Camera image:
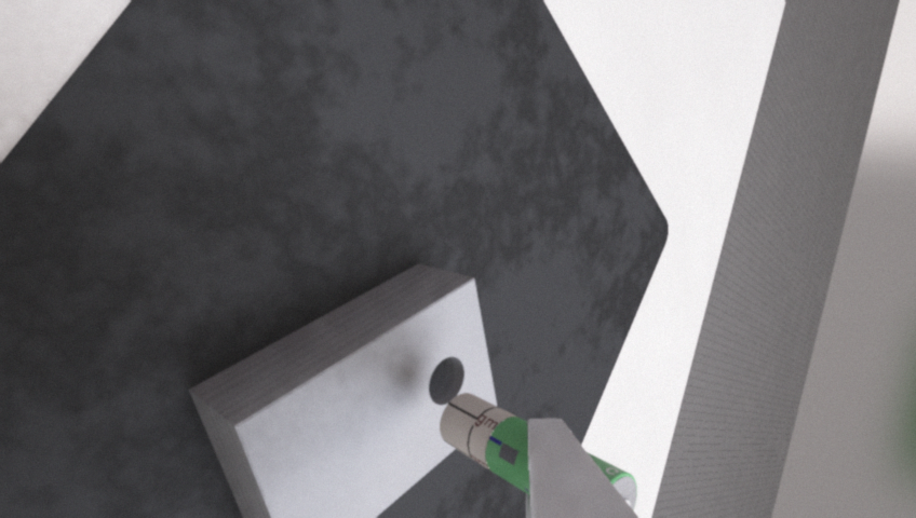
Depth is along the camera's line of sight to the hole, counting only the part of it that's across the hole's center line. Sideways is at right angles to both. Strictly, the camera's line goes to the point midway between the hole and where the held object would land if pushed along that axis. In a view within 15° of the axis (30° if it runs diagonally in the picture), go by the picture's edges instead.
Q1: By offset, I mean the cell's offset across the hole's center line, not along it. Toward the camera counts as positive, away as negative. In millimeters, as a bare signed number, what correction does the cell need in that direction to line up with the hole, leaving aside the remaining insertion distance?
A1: -11.0

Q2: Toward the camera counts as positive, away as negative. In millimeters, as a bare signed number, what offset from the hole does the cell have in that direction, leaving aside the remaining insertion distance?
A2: 11.0

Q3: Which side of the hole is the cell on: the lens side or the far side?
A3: the lens side

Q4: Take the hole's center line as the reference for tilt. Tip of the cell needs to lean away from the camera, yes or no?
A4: No

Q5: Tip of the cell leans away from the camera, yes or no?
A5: Yes

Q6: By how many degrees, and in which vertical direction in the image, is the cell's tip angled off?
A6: 2° up

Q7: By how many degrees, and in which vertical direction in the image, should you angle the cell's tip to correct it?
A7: 2° down

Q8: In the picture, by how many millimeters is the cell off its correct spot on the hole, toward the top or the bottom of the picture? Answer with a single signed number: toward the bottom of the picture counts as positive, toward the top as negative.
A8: +8.0 mm
